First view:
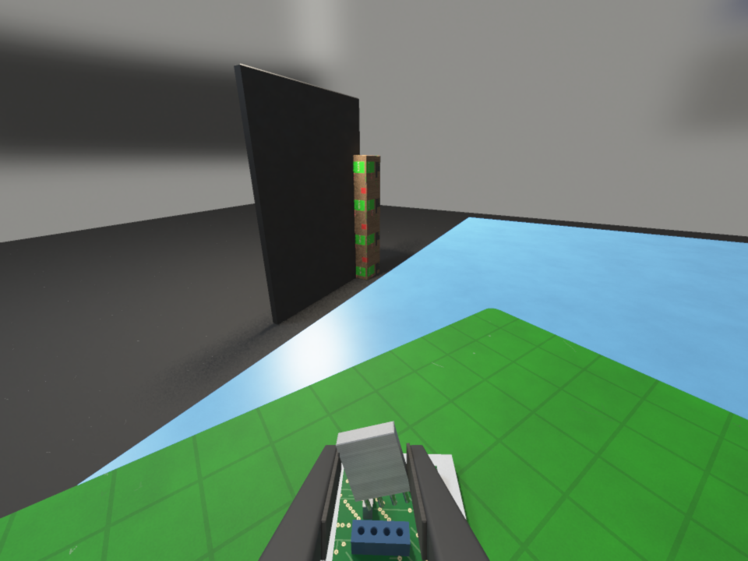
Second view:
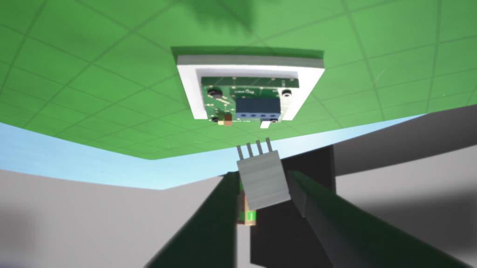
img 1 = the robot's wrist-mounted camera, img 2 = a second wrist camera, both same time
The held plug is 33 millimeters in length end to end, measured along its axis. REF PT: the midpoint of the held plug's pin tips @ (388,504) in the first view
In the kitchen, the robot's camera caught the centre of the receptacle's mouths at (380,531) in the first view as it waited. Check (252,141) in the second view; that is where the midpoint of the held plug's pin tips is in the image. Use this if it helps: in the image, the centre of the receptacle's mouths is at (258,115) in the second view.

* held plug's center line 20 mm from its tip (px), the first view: (374,462)
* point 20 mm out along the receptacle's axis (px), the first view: (381,499)
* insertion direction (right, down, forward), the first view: [0.00, 0.92, 0.39]
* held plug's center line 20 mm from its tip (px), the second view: (263,179)
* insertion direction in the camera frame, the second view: [0.00, -0.96, 0.28]
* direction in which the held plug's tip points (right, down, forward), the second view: [-0.26, -0.96, 0.11]
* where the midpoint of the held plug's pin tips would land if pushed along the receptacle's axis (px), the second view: (252,117)
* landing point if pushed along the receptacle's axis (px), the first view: (387,525)

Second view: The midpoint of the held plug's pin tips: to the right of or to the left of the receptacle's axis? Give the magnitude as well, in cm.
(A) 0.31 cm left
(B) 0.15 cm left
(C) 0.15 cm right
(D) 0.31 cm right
A

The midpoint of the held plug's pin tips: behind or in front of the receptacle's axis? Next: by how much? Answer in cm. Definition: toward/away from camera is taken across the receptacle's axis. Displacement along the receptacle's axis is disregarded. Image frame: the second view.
0.20 cm behind

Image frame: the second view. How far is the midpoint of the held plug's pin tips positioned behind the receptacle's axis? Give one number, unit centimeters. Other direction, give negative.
0.20

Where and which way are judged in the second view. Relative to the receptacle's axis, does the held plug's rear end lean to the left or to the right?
right

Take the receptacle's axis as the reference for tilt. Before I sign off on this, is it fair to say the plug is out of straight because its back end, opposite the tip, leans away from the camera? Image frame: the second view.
Yes

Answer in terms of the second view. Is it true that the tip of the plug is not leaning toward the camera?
No
